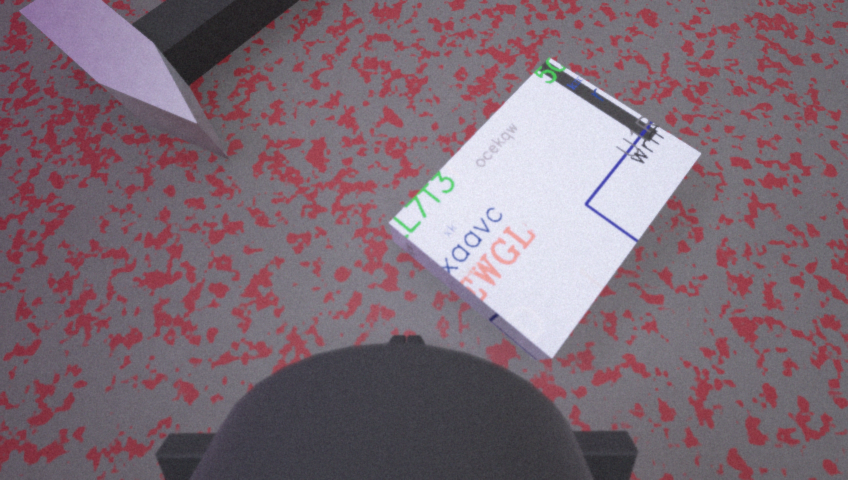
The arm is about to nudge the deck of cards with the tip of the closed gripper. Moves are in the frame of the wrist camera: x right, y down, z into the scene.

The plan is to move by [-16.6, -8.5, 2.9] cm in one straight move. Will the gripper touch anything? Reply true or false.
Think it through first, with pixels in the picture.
Path of the gripper's tip: [406, 339] to [5, 113]
Height above the table: 0.6 cm to 0.6 cm
Nothing is in the way.
Answer: false
